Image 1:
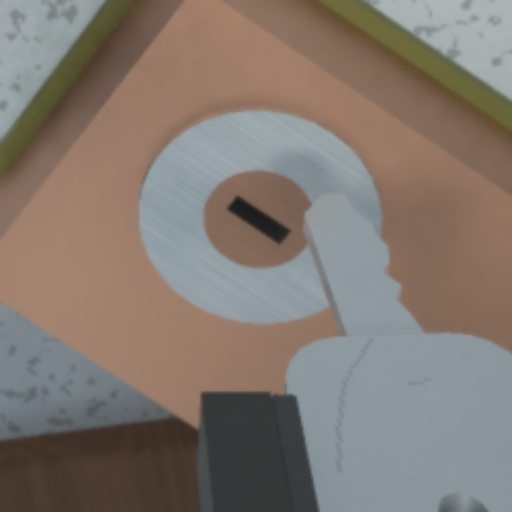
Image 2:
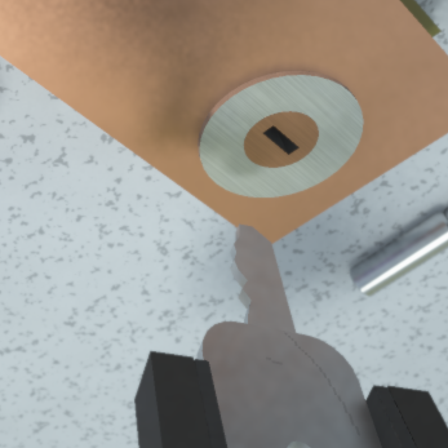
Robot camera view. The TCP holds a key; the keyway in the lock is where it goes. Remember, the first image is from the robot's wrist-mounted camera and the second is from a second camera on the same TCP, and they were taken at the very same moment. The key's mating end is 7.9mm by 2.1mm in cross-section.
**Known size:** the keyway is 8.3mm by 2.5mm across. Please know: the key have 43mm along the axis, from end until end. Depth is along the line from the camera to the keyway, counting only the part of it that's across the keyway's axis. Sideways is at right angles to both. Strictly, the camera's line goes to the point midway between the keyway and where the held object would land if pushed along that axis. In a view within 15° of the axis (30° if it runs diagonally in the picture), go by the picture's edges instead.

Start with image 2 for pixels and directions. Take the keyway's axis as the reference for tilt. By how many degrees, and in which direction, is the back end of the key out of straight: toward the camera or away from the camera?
8°, toward the camera

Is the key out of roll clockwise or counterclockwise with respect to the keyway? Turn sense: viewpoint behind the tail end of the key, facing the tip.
counterclockwise

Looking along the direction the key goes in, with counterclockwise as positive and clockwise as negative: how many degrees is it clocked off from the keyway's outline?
34°

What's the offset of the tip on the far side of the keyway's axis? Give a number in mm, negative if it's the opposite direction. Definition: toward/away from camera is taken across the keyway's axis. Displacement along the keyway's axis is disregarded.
4.9

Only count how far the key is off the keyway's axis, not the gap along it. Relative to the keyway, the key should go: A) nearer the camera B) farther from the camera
A

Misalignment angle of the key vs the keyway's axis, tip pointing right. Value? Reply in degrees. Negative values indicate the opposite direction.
4

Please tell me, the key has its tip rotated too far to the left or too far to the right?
Too far to the right.

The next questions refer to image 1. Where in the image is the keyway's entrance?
(258, 219)

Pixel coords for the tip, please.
(332, 202)

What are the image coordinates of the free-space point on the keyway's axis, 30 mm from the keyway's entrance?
(276, 408)

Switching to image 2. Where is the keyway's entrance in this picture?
(281, 140)

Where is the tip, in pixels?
(243, 229)

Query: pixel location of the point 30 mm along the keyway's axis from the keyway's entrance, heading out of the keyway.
(350, 286)

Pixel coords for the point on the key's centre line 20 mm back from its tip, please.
(267, 331)

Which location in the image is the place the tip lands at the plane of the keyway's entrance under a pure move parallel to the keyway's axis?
(226, 178)

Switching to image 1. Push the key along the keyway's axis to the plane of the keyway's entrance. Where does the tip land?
(320, 144)
